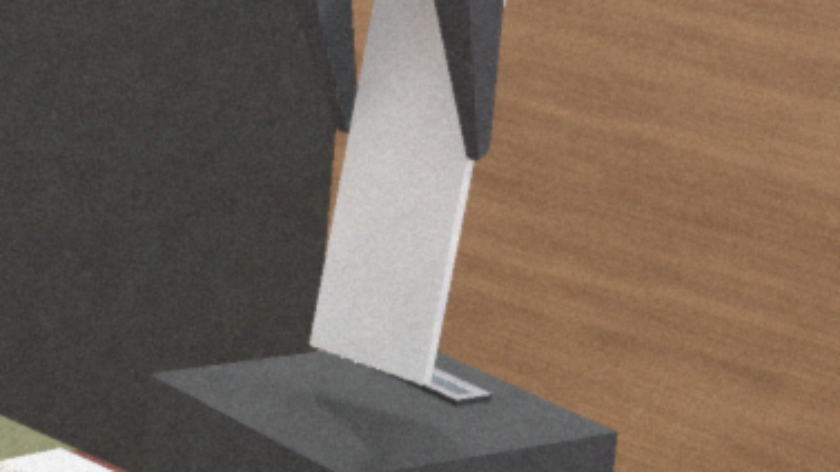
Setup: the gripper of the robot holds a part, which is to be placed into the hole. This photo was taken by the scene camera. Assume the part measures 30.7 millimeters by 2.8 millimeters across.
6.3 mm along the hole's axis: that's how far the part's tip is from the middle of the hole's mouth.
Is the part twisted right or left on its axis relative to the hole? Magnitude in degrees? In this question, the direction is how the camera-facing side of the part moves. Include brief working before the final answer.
Across its tip, its midline runs from (313, 345) to (426, 385)
Matched to the hole, that would run from (327, 344) to (412, 385)
So it's rolled about 16° right
Answer: right, 16°
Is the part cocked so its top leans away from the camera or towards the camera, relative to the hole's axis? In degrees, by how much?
away, 4°
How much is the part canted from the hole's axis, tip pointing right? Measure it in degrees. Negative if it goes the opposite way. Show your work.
Tip at (369, 364)
50 mm back along its center line: (412, 137)
If it were straight, that would be at (389, 137)
The difference has a component of 22.9 px right
At about 4.76 px/mm, that's 22.9 / 4.76 = 4.8 mm
Its top leans asin(4.8 / 50) = 6° that way, so its tip points left
Answer: -6
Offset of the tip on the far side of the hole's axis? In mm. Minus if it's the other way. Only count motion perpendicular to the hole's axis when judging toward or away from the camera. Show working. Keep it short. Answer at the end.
Tip at (369, 364), hole at (421, 372)
Gap along the axis ≈ 6.3 mm
Pushed straight in, it lands at (366, 393)
Its miss has a component of 25.5 px towards the camera
Scale that way ≈ 1.35 px/mm
Offset = 25.5 / 1.35 = 18.9 mm
Answer: -18.9
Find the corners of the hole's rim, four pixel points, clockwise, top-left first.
(369, 353), (385, 350), (475, 392), (458, 394)
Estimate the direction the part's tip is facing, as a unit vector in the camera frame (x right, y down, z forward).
[-0.19, 0.97, 0.15]
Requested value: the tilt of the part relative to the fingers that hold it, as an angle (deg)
25°
